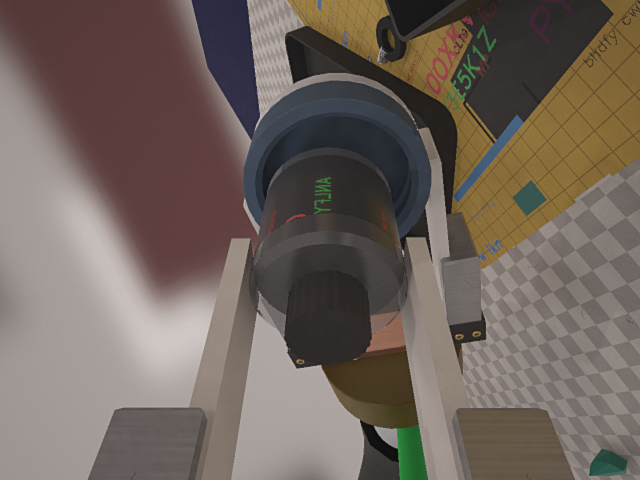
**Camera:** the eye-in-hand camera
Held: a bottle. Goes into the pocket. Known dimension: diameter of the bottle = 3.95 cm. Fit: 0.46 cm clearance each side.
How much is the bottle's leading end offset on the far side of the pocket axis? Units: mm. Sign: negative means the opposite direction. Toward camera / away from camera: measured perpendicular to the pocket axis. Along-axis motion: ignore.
+2
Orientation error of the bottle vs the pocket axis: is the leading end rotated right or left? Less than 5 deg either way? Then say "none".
none
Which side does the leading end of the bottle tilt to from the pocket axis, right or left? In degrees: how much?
0 deg
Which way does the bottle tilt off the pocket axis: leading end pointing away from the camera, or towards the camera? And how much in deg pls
0 deg
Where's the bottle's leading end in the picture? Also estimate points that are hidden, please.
(328, 200)
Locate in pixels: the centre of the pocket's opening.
(336, 190)
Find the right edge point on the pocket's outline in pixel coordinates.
(412, 188)
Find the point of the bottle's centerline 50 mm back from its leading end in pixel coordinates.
(328, 319)
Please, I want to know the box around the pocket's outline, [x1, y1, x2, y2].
[261, 119, 412, 248]
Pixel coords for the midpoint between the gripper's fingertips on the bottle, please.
(328, 266)
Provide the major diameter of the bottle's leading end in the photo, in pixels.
110 px
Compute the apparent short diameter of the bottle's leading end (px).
91 px
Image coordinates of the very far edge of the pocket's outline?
(337, 248)
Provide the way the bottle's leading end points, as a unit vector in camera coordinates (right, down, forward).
[0.02, -0.63, 0.78]
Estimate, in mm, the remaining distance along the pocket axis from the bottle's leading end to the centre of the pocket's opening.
2 mm
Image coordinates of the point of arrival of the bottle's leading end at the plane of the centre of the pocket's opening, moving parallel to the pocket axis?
(328, 196)
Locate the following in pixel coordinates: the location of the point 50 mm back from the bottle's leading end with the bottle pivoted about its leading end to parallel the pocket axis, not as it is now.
(329, 318)
